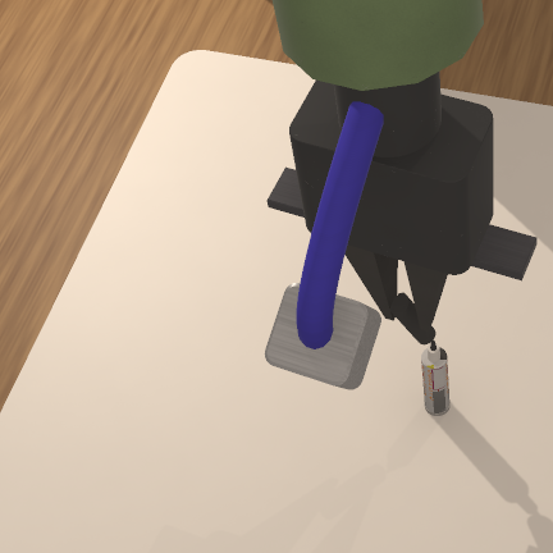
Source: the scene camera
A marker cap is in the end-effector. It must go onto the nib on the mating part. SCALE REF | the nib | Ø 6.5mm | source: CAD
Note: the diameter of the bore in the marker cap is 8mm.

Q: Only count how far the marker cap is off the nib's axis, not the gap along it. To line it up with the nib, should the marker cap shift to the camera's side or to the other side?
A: the camera's side

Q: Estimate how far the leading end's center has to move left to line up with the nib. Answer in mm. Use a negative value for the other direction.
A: -2.9

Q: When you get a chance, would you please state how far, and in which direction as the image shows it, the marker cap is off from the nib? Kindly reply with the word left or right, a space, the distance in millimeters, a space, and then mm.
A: left 2.9 mm
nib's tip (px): [433, 342]
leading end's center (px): [426, 335]
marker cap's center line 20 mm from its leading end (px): [409, 316]
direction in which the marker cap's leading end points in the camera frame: [0.43, 0.53, 0.74]
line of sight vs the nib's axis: 32°
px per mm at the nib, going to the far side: 1.8
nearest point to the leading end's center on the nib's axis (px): [432, 338]
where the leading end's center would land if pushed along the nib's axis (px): [426, 339]
